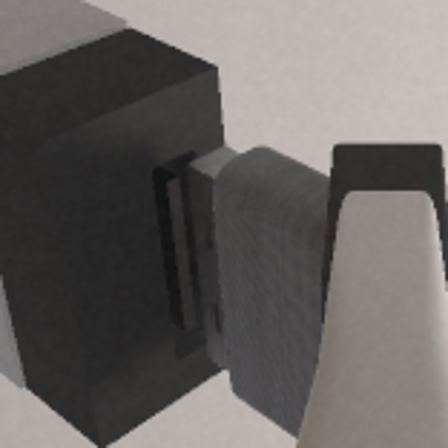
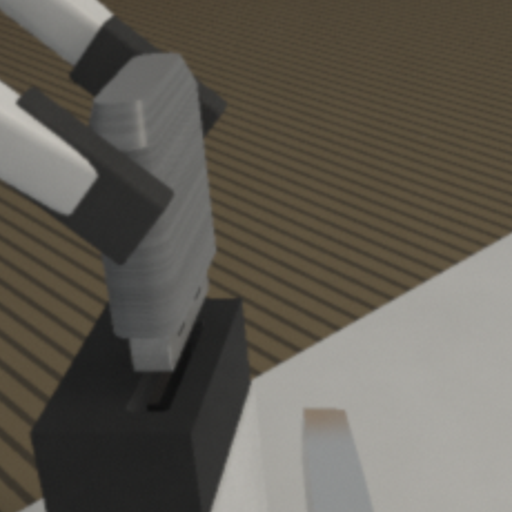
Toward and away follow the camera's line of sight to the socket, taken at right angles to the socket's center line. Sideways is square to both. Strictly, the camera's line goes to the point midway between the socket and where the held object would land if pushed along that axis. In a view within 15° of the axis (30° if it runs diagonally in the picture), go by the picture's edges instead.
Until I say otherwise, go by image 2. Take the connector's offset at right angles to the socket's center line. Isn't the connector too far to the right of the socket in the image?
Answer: Yes
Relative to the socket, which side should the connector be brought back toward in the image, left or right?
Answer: Left
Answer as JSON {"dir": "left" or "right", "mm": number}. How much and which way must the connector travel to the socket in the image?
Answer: {"dir": "left", "mm": 1.8}
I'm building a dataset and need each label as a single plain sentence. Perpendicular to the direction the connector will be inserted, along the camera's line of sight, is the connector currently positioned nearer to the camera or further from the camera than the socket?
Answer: It is positioned further from the camera.
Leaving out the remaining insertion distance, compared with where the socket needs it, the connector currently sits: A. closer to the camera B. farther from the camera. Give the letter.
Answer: B
